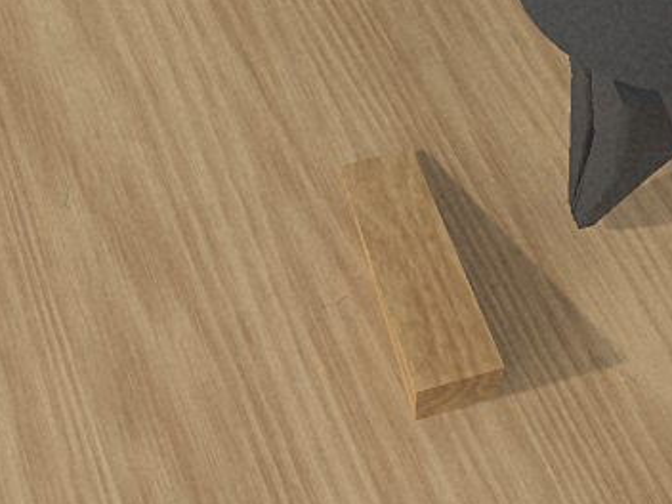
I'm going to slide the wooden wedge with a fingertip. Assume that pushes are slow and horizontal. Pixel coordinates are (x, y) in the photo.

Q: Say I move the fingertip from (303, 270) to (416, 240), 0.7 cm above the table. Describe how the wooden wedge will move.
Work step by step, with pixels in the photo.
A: In the photo, it goes mostly right.
The center of mass is at (424, 298).
The push's line passes above the center of mass.
Pushing right, above the center of mass, turns it clockwise.
Answer: It slides, and turns clockwise by about 25° (seen from above).
